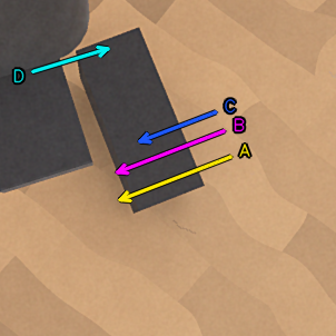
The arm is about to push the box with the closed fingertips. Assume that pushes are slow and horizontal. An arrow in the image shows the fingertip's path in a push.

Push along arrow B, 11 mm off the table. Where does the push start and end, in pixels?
From [223, 131] to [117, 172]

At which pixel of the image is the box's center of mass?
[136, 126]

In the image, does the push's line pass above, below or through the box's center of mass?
Below it

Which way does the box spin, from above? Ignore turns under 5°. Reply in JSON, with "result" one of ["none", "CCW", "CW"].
{"result": "CW"}
